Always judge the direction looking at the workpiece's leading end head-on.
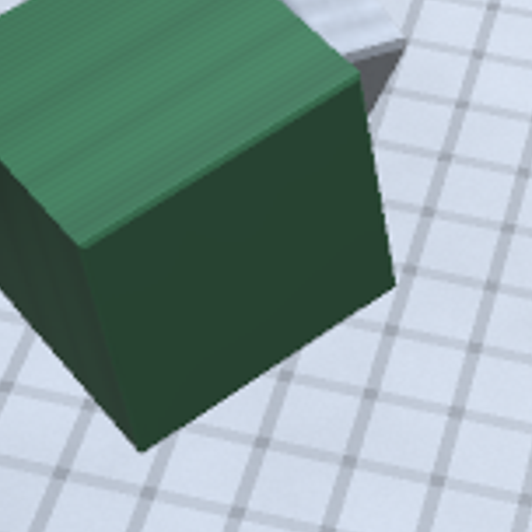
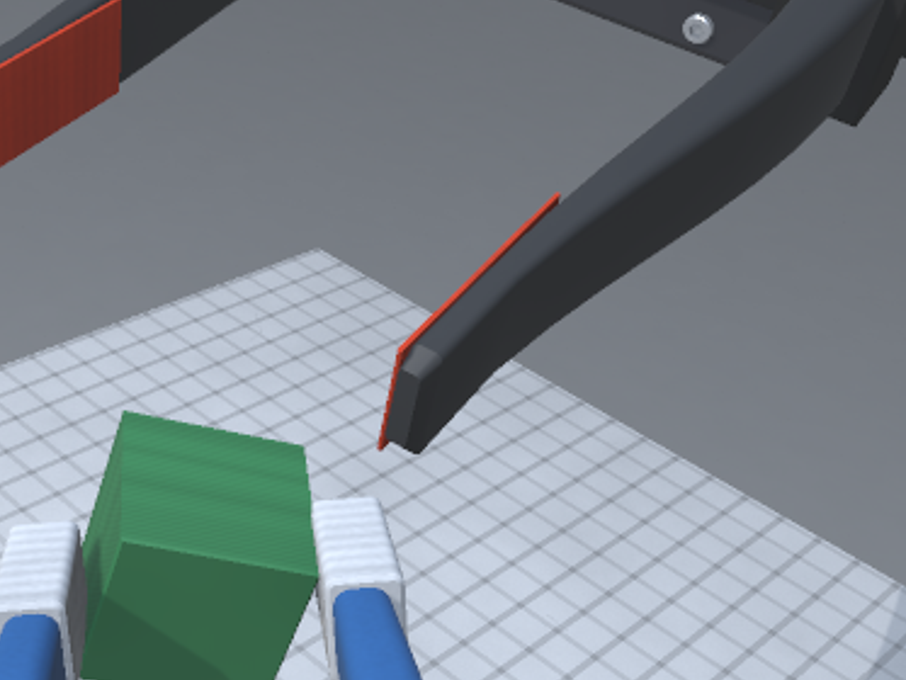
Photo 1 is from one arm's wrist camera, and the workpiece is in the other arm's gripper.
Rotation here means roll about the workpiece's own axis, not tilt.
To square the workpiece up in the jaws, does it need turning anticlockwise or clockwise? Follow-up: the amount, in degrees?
Clockwise, 20 degrees
